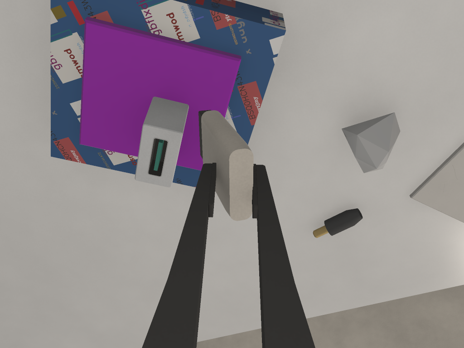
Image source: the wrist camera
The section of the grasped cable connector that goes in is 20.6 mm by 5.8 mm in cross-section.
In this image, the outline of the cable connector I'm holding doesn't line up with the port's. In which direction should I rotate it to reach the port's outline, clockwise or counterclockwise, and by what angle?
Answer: Clockwise, 13°.
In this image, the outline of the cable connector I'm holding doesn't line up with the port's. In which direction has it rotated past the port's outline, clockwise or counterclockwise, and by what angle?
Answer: Counterclockwise, 13°.
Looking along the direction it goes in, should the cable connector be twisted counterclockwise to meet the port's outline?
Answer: No.
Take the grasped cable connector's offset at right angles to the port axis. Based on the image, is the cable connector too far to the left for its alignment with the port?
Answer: No
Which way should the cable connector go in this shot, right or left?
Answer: It should go left.
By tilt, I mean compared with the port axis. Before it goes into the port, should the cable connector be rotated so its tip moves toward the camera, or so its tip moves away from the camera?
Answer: It should be rotated so its tip moves toward the camera.
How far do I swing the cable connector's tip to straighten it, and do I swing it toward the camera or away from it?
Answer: 16°, toward the camera
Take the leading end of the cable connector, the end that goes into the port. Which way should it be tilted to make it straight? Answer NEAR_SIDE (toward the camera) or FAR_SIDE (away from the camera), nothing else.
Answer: NEAR_SIDE
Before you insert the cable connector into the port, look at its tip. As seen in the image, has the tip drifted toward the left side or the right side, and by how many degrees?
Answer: The left side, 14 degrees
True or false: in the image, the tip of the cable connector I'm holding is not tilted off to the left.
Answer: False
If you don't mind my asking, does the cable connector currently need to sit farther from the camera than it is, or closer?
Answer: farther
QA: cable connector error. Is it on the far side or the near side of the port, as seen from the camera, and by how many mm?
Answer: Near side, 21 mm
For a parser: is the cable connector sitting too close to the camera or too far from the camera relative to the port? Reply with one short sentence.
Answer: It is too close to the camera.
